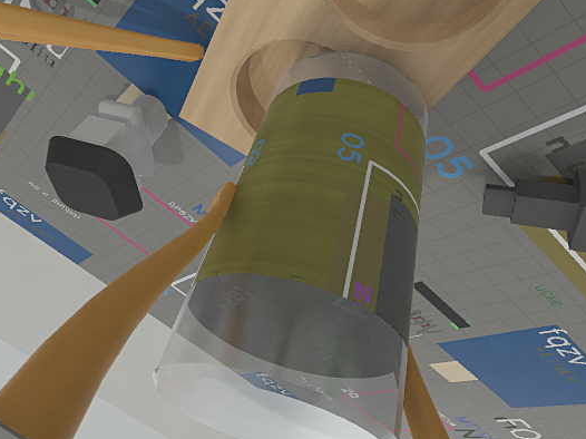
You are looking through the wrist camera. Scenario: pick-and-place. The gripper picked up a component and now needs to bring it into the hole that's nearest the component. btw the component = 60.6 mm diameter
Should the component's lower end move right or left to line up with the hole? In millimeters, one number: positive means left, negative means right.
17.6
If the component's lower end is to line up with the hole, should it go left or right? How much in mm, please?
Left, 17.6 mm
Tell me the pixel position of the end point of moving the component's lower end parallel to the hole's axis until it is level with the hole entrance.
(351, 107)
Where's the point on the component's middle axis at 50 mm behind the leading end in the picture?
(323, 214)
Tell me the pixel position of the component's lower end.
(350, 111)
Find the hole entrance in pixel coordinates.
(303, 109)
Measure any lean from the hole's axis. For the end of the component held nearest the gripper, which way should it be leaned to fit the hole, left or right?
left
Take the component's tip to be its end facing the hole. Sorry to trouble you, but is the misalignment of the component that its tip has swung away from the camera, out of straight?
No
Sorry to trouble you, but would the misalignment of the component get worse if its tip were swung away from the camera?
No
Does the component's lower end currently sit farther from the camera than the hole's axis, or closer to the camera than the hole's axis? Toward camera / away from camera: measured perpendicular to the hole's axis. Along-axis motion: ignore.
Closer
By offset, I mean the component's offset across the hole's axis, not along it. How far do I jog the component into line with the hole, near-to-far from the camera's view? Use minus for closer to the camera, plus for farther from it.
+11.5 mm
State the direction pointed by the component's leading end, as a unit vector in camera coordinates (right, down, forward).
[0.23, -0.69, 0.69]
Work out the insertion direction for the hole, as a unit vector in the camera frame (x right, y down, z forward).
[0.28, -0.62, 0.73]
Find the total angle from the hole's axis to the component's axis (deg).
5 degrees
